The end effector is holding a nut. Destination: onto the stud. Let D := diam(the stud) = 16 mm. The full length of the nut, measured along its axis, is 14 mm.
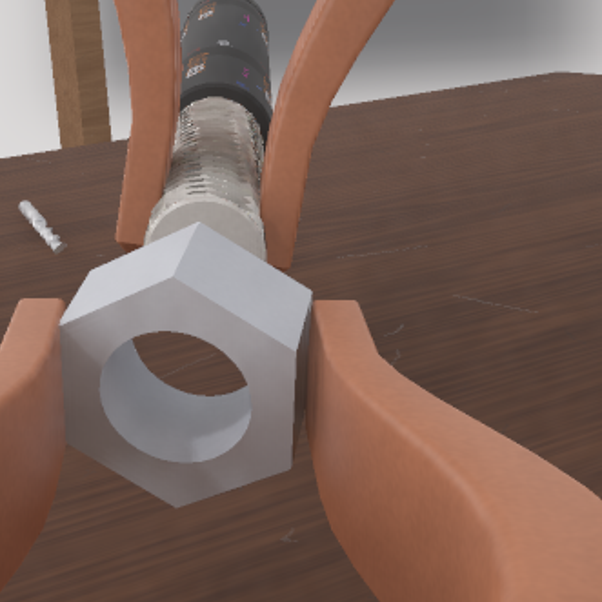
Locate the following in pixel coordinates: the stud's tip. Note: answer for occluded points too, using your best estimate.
[204, 256]
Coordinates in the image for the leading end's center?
[200, 335]
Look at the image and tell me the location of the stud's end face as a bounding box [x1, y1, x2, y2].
[147, 201, 261, 308]
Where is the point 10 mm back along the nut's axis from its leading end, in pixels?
[181, 381]
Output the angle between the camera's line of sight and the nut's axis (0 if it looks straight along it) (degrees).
32°
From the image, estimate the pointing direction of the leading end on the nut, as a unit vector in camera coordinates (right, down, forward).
[0.21, -0.49, 0.84]
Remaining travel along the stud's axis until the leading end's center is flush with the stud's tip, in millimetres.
14.7 mm
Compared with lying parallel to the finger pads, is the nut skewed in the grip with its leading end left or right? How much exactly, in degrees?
right, 12°
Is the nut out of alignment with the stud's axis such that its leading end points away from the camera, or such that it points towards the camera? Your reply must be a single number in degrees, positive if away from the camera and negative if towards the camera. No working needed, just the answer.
-7
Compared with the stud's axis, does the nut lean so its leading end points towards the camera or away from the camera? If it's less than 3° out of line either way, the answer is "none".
towards
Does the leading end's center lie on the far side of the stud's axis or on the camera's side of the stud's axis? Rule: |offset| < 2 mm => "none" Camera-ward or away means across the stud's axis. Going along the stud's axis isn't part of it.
far side
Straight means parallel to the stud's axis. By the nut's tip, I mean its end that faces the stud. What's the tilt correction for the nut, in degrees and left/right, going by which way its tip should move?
9° left
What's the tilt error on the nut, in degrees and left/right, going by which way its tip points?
9° right
